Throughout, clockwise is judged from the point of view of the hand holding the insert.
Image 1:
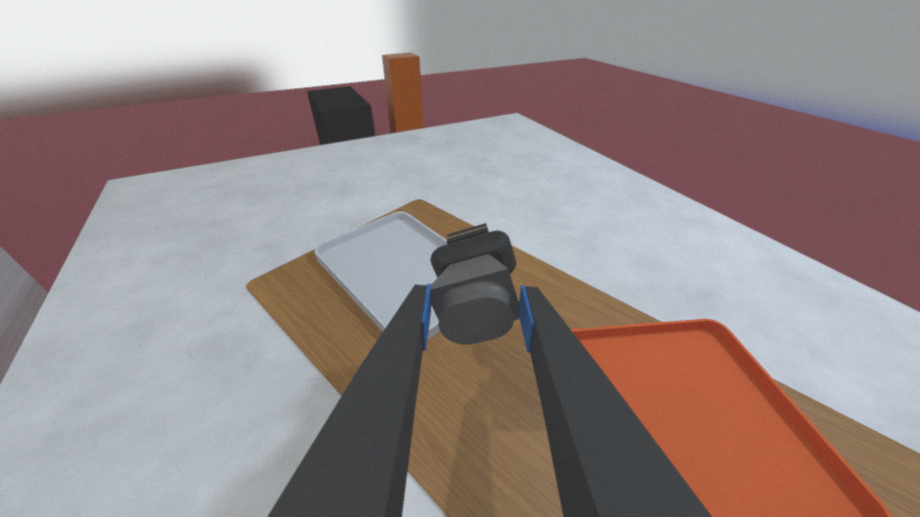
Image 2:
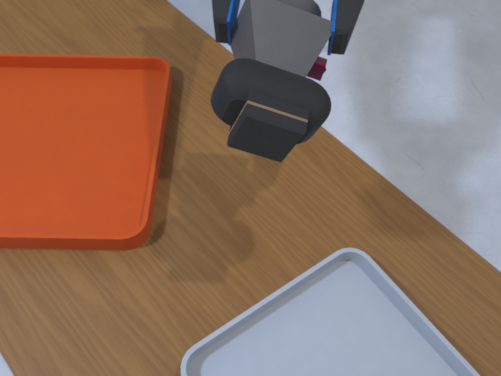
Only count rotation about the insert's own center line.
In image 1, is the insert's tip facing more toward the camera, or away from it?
away
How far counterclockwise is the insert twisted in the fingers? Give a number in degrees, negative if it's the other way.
19
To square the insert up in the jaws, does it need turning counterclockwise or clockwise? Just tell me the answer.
clockwise
